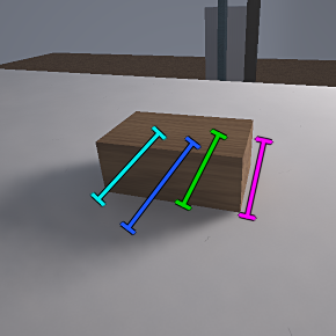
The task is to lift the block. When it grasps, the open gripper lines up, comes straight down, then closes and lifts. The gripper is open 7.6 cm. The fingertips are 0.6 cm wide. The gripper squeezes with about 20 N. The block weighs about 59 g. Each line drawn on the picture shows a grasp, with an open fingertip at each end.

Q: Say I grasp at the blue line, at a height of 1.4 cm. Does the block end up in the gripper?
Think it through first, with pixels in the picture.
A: Open fingertips: (127, 228) and (192, 142)
Way in: a finger hits the block at (188, 118).
Answer: No.
